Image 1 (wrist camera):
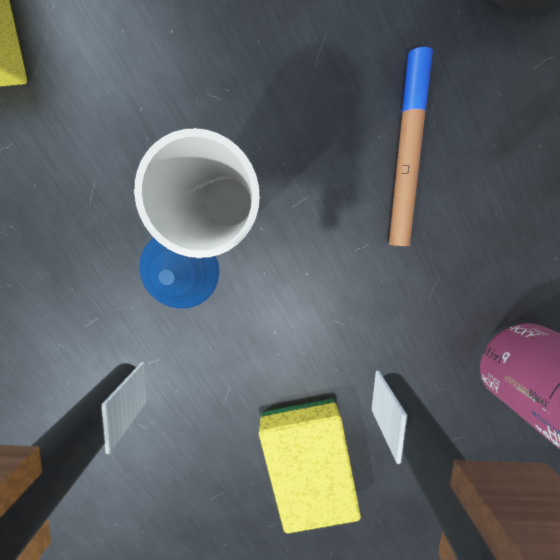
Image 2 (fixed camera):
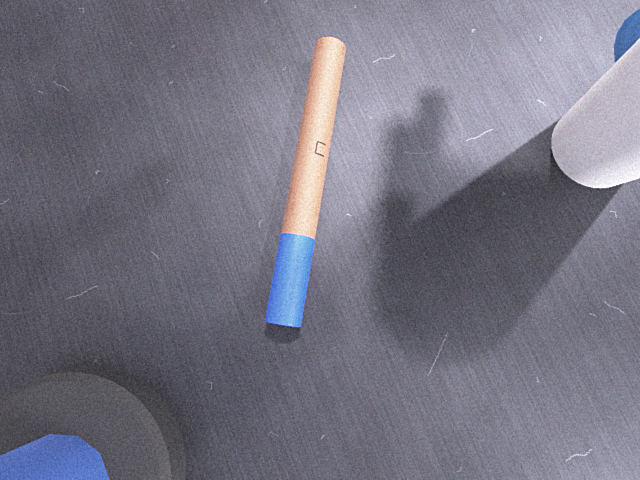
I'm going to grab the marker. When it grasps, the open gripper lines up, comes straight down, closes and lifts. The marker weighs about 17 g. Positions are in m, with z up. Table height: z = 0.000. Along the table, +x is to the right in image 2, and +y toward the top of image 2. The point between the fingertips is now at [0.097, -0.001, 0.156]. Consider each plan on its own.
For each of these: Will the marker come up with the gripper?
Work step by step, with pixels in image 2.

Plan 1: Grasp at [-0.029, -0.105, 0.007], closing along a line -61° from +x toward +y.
Open fingertips: [256, 118] and [342, 273]
Their height above the table: 0.007 m
Way in: clear.
The fingers overlap it by 0.010 m from their tips.
Width at the pads: 0.044 m
Once gripped, the pads press on it head-on.
Weight: about 17 g
Center of mass: [308, 177], 0.014 m horizontally from the middle of where it's gripped
The pads can hold that.
Answer: Yes.

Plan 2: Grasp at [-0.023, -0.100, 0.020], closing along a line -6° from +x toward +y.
Open fingertips: [211, 164] and [406, 182]
Their height above the table: 0.020 m
Way in: clear.
Between the pads: nothing. They close 0.004 m short of it.
Answer: No.

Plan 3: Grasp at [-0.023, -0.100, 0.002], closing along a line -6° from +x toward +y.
Open fingertips: [222, 176] and [399, 193]
Their height above the table: 0.002 m
Way in: clear.
The fingers overlap it by 0.014 m from their tips.
Width at the pads: 0.016 m
Once gripped, the pads press on it head-on.
Weight: about 17 g
Center of mass: [308, 177], 0.002 m horizontally from the middle of where it's gripped
The pads can hold that.
Answer: Yes.

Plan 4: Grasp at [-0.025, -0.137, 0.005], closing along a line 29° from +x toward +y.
Open fingertips: [222, 305] and [387, 216]
Their height above the table: 0.005 m
Way in: clear.
The fingers overlap it by 0.011 m from their tips.
Width at the pads: 0.030 m
Once gripped, the pads press on it head-on.
Weight: about 17 g
Center of mass: [308, 177], 0.042 m horizontally from the middle of where it's gripped
The pads can hold that.
Answer: Yes.

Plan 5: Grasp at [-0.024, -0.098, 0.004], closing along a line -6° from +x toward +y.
Open fingertips: [218, 172] and [397, 189]
Their height above the table: 0.004 m
Way in: clear.
The fingers overlap it by 0.012 m from their tips.
Width at the pads: 0.016 m
Once gripped, the pads press on it head-on.
Weight: about 17 g
Center of mass: [308, 177], 0.000 m horizontally from the middle of where it's gripped
The pads can hold that.
Answer: Yes.

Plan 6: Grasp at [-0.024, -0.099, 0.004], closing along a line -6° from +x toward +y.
Open fingertips: [220, 174] and [399, 191]
Their height above the table: 0.004 m
Way in: clear.
The fingers overlap it by 0.012 m from their tips.
Width at the pads: 0.016 m
Once gripped, the pads press on it head-on.
Weight: about 17 g
Center of mass: [308, 177], 0.001 m horizontally from the middle of where it's gripped
The pads can hold that.
Answer: Yes.
